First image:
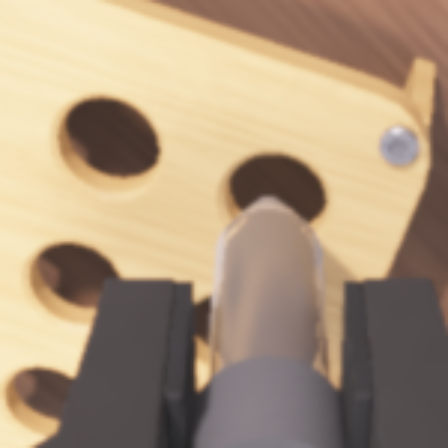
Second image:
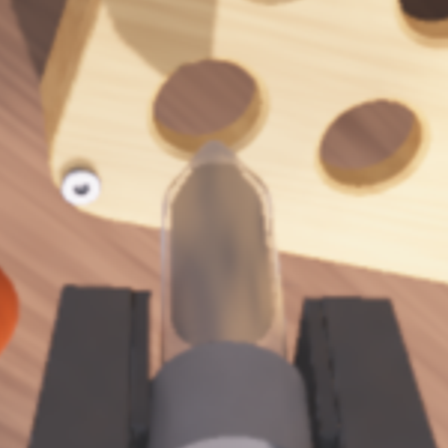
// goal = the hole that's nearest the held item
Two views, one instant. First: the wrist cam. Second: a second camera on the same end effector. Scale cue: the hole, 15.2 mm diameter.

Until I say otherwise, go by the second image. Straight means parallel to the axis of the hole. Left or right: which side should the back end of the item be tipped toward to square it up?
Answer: Right
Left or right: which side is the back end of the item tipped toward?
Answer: Left
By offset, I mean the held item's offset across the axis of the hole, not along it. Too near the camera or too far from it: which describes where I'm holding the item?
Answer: Too far from it.
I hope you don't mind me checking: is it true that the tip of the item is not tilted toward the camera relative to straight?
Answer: Yes
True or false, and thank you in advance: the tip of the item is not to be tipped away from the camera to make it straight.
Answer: True
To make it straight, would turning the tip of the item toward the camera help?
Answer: Yes
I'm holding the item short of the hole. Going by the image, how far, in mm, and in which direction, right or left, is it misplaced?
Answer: 1 mm, left
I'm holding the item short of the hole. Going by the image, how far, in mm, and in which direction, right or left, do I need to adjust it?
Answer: 1 mm, right
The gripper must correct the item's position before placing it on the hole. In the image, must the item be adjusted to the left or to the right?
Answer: To the right
